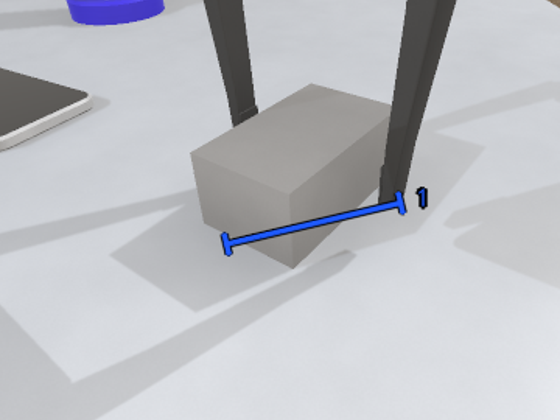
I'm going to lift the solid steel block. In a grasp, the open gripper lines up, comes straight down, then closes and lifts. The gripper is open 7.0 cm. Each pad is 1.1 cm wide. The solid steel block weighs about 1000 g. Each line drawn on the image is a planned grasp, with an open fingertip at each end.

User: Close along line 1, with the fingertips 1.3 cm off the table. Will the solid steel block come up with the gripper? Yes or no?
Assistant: No
